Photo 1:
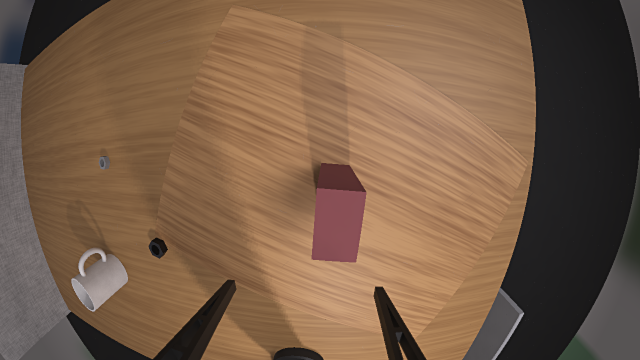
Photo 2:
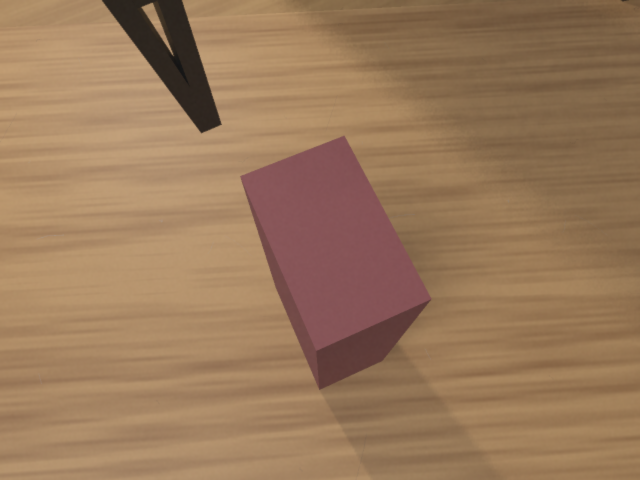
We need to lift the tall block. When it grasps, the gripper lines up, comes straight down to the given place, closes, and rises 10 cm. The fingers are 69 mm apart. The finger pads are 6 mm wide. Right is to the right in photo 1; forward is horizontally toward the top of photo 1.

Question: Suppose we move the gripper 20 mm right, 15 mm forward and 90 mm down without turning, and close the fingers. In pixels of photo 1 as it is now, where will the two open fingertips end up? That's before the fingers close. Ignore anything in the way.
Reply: [295, 204] and [380, 205]

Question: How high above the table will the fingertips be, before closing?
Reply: 72 mm

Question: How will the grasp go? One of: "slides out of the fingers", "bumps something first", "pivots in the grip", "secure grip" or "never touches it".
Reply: secure grip

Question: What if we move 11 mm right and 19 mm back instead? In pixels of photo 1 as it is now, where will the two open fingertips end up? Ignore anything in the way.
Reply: [261, 313] and [390, 315]

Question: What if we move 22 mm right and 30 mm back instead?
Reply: [283, 329] and [405, 327]

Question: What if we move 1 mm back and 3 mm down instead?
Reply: [237, 282] and [373, 288]
